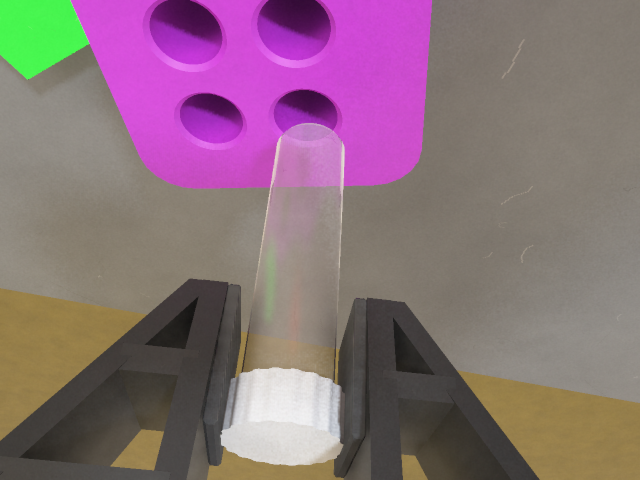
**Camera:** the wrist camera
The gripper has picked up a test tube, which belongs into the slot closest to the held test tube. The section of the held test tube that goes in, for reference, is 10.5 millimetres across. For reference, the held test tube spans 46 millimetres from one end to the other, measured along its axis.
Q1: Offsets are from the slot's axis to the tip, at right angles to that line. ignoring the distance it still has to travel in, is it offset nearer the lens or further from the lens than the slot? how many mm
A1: nearer the lens, 4 mm
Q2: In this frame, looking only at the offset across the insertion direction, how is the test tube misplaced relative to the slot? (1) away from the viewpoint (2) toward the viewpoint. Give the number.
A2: 2
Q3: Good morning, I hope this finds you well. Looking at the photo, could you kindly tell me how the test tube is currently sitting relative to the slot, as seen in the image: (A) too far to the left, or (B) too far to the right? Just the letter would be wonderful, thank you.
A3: B
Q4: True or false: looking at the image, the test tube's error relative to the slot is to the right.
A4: True
